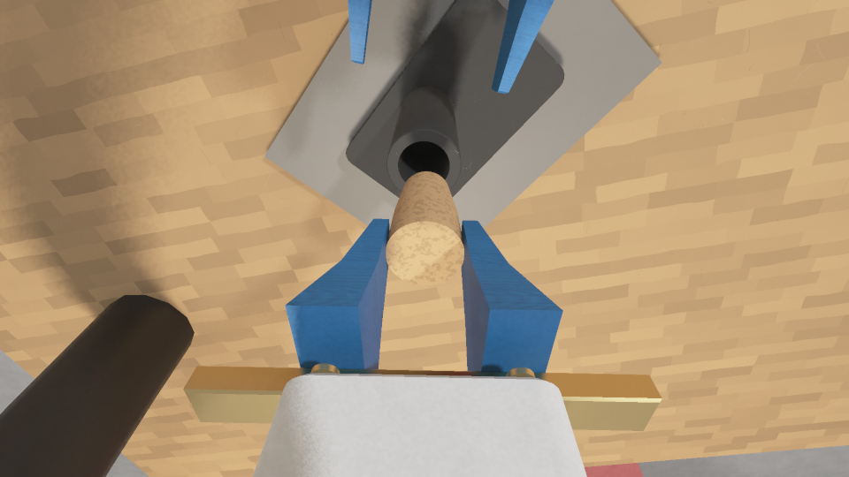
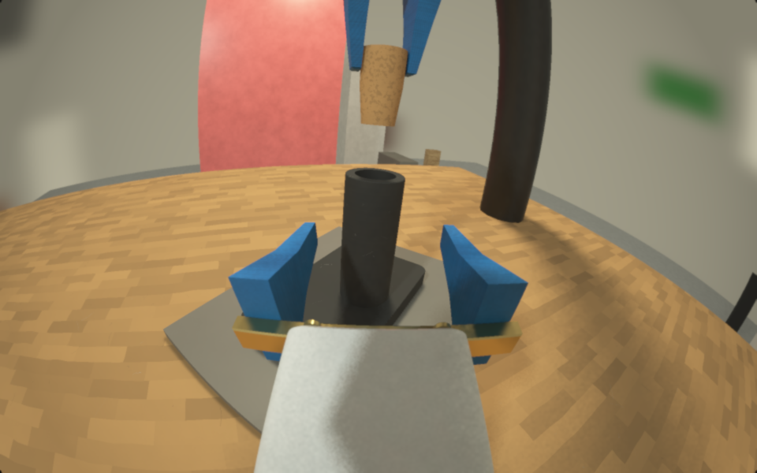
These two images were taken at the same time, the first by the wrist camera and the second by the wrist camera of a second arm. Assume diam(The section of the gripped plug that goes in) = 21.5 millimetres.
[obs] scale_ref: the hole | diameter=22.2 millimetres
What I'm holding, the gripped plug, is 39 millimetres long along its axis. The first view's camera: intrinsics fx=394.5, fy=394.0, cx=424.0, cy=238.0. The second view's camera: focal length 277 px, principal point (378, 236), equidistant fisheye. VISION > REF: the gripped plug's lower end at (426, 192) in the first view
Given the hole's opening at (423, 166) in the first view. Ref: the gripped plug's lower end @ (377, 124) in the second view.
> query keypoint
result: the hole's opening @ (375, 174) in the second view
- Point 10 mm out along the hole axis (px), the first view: (423, 175)
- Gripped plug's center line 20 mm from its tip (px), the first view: (425, 220)
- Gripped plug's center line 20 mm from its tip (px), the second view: (381, 86)
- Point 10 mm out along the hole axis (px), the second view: (377, 156)
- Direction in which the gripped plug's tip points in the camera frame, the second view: [-0.09, 0.90, 0.44]
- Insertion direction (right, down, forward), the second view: [-0.10, 0.89, 0.44]
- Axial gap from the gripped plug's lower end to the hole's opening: 27 mm
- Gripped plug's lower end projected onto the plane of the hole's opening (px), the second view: (372, 174)
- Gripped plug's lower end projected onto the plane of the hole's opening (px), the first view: (427, 164)
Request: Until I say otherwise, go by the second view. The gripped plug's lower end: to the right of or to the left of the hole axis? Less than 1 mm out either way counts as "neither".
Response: Left
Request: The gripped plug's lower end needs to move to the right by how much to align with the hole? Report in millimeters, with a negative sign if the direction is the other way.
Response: 1
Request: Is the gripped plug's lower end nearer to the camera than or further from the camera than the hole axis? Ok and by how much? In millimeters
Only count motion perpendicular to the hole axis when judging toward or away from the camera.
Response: Nearer, 1 mm
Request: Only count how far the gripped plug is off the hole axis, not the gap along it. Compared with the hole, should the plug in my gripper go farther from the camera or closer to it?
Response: It should go farther from the camera.
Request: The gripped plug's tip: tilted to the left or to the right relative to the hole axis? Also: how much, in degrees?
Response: Right, 1°
